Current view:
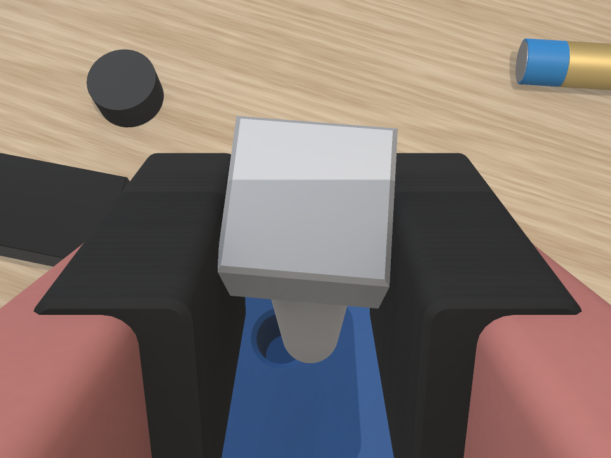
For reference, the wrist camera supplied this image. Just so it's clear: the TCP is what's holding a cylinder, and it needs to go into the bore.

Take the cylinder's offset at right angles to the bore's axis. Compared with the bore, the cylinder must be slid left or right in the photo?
Left
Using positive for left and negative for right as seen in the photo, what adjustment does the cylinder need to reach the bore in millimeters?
+7 mm
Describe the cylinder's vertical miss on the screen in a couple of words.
Too far down
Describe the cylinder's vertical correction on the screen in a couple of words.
Move it up
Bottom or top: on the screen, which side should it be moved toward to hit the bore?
top
